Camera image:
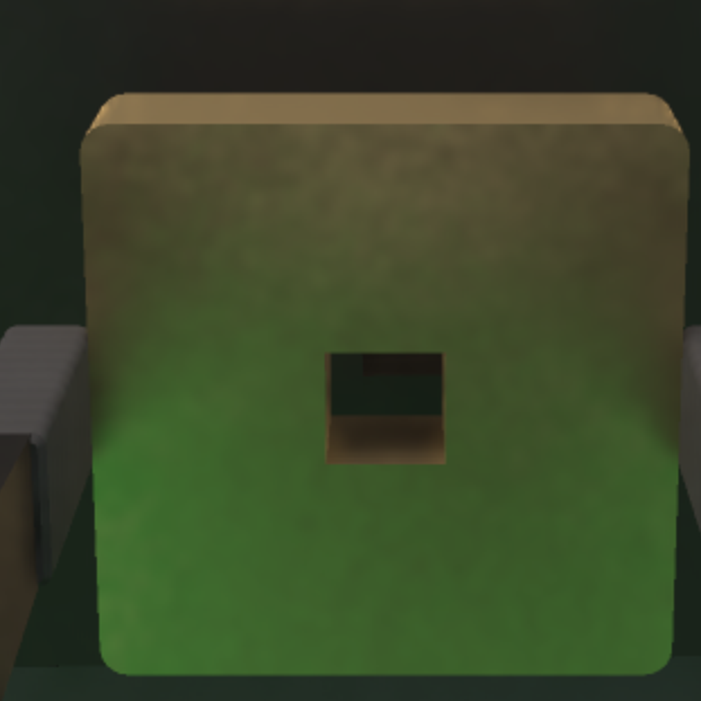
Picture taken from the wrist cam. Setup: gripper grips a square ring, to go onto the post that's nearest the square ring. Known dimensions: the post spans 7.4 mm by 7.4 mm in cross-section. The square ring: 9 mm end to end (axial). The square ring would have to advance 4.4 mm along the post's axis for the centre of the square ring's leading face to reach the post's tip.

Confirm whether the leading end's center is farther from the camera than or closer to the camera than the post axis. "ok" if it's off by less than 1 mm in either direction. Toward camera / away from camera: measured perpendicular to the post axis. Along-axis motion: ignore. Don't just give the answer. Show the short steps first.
Leading end at (386, 362), post at (408, 333)
Gap along the axis ≈ 4.4 mm
Pushed straight on, it lands at (385, 339)
Its miss has a component of 4.4 px farther from the camera
Scale that way ≈ 11.32 px/mm
Offset = 4.4 / 11.32 = 0.4 mm
Answer: ok
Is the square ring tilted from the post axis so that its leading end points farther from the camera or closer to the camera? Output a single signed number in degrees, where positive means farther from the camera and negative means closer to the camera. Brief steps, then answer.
Leading end at (386, 362)
10 mm back along its center line: (385, 413)
If it were straight, that would be at (388, 422)
The difference has a component of 9.2 px closer to the camera
At about 12.19 px/mm, that's 9.2 / 12.19 = 0.8 mm
Its back end leans asin(0.8 / 10) = 5° that way, so its leading end points farther from the camera
Answer: 5
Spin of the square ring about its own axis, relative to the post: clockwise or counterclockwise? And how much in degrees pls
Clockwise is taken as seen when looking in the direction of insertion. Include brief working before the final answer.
Across its leading end, its midline runs from (108, 362) to (664, 362)
Matched to the post, that would run from (108, 364) to (664, 361)
So it's rolled about 0°
Answer: 0 degrees
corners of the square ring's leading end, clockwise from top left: (97, 92), (673, 92), (656, 615), (117, 615)
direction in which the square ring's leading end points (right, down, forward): [0.00, -0.24, 0.97]
